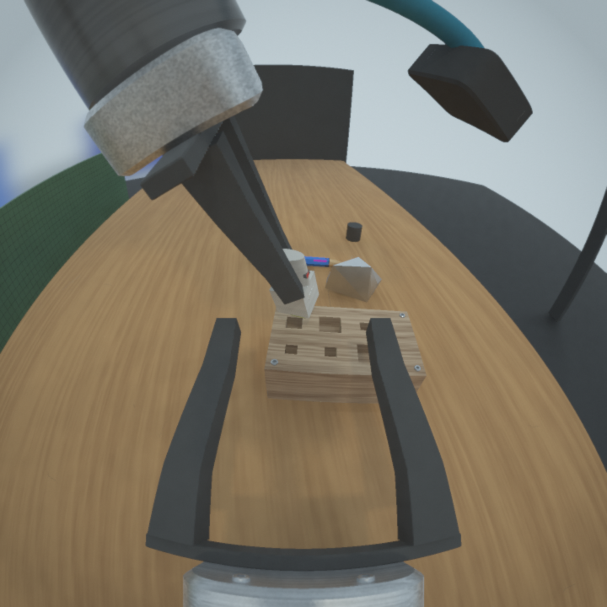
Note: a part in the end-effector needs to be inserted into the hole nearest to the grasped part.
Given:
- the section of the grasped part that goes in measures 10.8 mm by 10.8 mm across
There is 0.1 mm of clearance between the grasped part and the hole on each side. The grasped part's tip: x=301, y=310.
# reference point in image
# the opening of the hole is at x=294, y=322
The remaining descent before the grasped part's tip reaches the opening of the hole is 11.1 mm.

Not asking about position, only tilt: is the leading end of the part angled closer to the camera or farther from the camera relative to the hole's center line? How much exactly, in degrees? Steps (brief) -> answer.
Leading end at x=301, y=310
10 mm back along its center line: x=298, y=301
If it were straight, that would be at x=301, y=299
The difference has a component of 2.1 px closer to the camera
At about 0.98 px/mm, that's 2.1 / 0.98 = 2.1 mm
Its rear end leans asin(2.1 / 10) = 12° that way, so its leading end points farther from the camera
=> Farther, 12°

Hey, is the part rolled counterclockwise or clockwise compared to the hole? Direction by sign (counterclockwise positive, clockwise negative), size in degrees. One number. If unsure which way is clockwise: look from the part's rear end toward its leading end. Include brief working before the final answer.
Across its leading end, its midline runs from x=294, y=309 to x=308, y=312
Matched to the hole, that would run from x=293, y=311 to x=308, y=310
So it's rolled about 18° clockwise
=> -18

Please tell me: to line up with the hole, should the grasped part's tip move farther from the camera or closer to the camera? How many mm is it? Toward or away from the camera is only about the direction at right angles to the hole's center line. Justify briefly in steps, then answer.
Leading end at x=301, y=310, hole at x=294, y=322
Gap along the axis ≈ 11.1 mm
Pushed straight in, it lands at x=300, y=322
Its miss has a component of 0.3 px closer to the camera
Scale that way ≈ 0.99 px/mm
Offset = 0.3 / 0.99 = 0.3 mm
=> Farther, 0.3 mm

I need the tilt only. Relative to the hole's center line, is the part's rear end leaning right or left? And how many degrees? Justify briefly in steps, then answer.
Leading end at x=301, y=310
10 mm back along its center line: x=298, y=301
If it were straight, that would be at x=301, y=299
The difference has a component of 3.2 px left
At about 1.55 px/mm, that's 3.2 / 1.55 = 2.1 mm
Its rear end leans asin(2.1 / 10) = 12° that way, so its leading end points right
=> Left, 12°

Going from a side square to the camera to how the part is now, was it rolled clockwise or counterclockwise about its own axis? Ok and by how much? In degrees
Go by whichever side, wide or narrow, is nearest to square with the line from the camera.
Clockwise, 34°

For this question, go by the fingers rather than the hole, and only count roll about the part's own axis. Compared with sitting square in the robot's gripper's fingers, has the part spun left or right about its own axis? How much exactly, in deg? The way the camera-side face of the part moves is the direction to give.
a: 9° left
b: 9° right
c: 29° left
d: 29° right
c

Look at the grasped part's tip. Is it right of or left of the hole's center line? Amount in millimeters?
Right, 4.4 mm

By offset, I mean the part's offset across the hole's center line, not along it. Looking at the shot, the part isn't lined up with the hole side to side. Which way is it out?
Right

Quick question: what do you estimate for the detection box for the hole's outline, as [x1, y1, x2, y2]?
[285, 316, 302, 328]

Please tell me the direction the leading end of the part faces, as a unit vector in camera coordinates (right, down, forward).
[0.17, 0.60, 0.78]

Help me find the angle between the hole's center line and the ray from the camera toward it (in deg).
46°

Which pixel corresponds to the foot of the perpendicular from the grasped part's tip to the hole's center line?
x=294, y=310

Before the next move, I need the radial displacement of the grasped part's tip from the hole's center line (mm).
4.4 mm
